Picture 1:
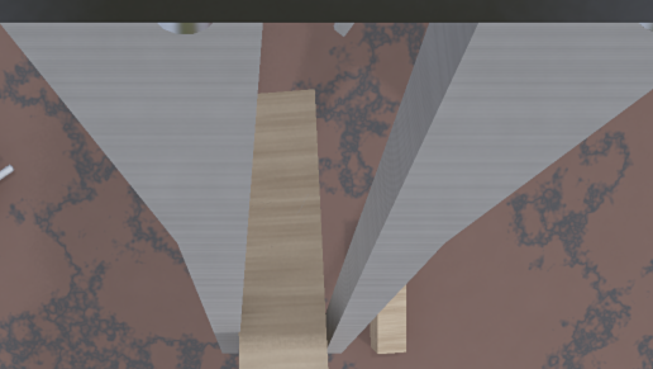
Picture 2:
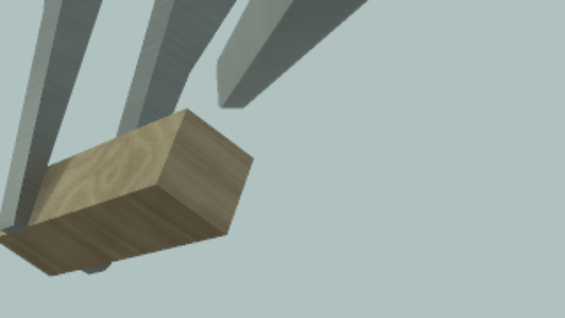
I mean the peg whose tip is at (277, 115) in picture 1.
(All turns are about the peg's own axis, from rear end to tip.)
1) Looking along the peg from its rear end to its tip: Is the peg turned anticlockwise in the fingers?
Yes
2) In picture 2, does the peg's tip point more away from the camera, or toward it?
Toward
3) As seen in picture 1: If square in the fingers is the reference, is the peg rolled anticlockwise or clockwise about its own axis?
Anticlockwise
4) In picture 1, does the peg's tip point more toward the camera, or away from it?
Away
